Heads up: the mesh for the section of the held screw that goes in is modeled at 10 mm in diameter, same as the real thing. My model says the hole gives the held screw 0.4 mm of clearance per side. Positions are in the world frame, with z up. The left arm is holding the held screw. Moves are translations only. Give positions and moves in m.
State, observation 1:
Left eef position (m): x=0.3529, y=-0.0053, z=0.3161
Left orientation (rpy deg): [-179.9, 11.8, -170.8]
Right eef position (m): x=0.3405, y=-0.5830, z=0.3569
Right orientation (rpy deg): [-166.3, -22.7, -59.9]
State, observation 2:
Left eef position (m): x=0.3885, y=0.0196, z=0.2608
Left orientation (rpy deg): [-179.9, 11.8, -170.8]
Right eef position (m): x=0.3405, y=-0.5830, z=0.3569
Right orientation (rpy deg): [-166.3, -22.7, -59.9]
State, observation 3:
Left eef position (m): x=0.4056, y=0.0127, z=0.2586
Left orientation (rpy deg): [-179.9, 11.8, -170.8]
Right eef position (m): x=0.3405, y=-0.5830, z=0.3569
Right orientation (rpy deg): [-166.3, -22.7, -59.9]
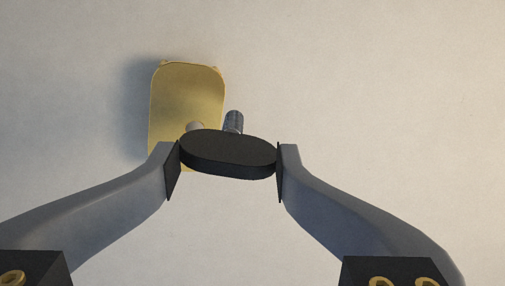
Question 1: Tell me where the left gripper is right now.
x=0.4056, y=0.0127, z=0.2586
